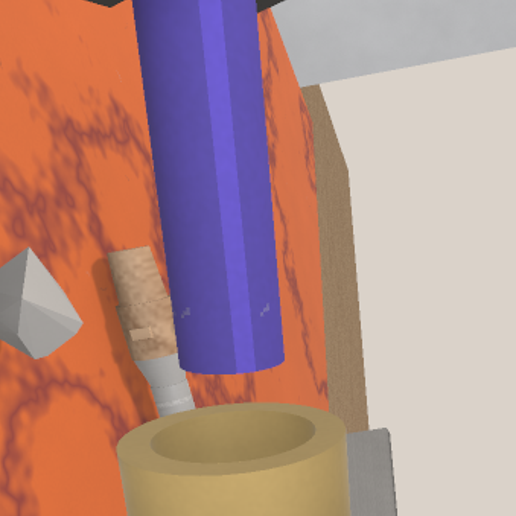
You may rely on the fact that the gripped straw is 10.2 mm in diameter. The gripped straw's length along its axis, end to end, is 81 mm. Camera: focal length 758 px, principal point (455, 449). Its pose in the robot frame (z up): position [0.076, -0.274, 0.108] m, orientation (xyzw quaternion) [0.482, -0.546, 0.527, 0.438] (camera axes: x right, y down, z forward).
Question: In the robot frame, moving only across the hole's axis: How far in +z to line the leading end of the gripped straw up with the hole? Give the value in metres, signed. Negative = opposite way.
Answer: -0.0016
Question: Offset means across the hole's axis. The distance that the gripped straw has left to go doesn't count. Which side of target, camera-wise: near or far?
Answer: Near.
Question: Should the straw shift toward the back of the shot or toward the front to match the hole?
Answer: Toward the back
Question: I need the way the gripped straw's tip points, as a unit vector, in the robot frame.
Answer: [-0.92, -0.37, -0.16]
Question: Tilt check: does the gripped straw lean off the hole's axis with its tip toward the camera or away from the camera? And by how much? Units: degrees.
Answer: 0.0°
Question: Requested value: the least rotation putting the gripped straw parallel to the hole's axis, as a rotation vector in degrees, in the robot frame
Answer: [0, 0, 0]
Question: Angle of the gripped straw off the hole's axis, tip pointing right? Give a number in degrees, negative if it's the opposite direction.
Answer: -0.1
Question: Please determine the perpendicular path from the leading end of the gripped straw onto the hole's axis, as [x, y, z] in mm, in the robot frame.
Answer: [1.5, -3.0, -1.6]
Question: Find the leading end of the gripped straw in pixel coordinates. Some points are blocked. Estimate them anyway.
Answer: (232, 361)
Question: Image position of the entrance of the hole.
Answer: (235, 434)
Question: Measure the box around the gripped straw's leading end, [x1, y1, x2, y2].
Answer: [179, 350, 284, 374]
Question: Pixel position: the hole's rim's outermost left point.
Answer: (150, 442)
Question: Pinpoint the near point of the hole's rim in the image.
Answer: (237, 461)
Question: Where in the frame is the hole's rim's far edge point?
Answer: (232, 411)
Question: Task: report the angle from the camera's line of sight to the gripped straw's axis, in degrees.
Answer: 76.8
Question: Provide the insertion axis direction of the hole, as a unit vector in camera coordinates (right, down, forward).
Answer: [0.00, 0.94, 0.35]
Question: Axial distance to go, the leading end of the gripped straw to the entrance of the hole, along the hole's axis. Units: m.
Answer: 0.0089 m
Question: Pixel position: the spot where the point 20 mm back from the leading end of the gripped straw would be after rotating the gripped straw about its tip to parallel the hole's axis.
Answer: (210, 148)
